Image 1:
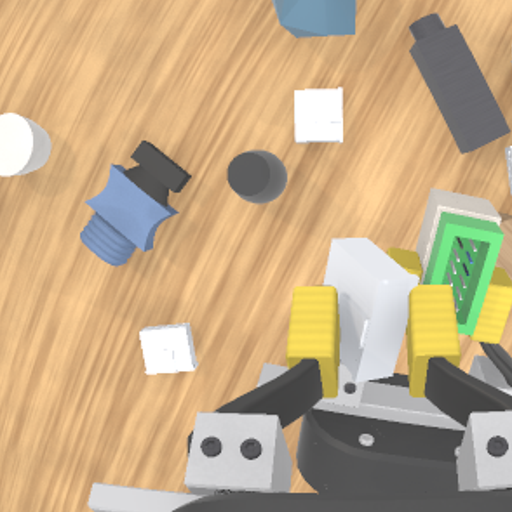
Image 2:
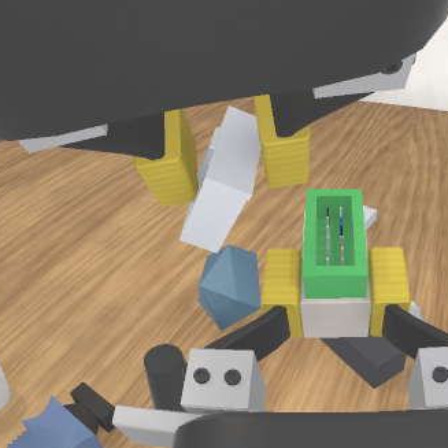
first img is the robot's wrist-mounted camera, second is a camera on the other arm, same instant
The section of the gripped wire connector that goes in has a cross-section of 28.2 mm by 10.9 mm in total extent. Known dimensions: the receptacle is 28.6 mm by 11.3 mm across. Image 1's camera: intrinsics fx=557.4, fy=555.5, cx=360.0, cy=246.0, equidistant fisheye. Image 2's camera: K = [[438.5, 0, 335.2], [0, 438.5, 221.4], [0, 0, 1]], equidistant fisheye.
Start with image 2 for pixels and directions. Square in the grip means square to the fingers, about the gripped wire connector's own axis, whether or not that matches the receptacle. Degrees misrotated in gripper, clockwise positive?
+14.3°
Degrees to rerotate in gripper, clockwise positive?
-14.3°
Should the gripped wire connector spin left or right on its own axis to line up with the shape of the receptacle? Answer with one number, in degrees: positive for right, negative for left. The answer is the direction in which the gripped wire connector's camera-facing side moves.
0.0
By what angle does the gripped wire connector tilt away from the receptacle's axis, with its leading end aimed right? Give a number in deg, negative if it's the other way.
-29.2
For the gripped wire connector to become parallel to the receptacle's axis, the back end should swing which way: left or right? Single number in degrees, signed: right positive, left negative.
-29.2
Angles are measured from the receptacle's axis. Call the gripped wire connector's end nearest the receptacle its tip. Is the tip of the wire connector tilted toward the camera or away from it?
away
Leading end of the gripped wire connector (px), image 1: (339, 283)
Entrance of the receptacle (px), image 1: (460, 282)
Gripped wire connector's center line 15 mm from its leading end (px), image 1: (365, 310)
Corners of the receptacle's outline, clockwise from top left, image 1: (454, 235), (490, 242), (465, 325), (431, 319)
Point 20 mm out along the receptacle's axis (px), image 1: (471, 312)
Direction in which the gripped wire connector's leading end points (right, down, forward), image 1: [-0.48, -0.42, 0.77]
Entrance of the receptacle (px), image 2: (334, 228)
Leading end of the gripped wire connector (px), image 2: (207, 209)
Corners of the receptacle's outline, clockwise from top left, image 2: (316, 196), (351, 195), (355, 265), (314, 266)
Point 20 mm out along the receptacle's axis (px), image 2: (333, 177)
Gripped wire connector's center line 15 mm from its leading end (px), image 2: (224, 174)
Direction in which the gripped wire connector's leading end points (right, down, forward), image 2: [-0.49, 0.59, 0.64]
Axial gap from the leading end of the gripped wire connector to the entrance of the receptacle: 11.1 mm
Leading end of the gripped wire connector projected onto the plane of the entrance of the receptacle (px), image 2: (215, 235)
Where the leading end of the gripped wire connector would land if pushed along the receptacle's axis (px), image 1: (341, 267)
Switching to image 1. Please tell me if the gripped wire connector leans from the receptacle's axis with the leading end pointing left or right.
Left
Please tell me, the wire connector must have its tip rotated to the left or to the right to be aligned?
To the right.
